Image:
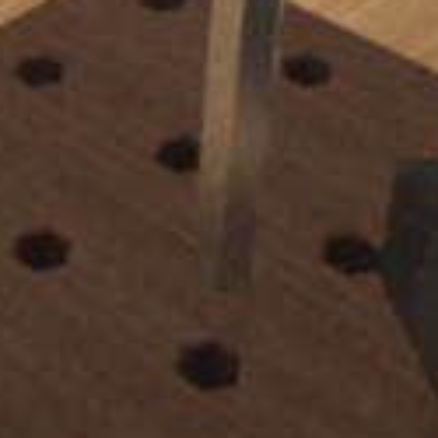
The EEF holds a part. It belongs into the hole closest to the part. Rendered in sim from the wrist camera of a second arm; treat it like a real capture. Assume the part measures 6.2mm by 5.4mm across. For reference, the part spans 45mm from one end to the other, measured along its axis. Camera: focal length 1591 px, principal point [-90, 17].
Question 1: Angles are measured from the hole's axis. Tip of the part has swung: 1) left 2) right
1
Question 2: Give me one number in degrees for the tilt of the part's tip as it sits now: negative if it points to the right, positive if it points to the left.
+2°
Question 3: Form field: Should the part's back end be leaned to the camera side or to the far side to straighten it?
The back end should be leaned 4° to the camera side.
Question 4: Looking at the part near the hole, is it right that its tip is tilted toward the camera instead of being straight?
Yes
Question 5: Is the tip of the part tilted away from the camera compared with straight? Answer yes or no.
no
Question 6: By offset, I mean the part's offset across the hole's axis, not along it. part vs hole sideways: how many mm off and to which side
1 mm, right
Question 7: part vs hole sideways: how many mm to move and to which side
1 mm, left
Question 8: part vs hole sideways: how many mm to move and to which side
1 mm, left
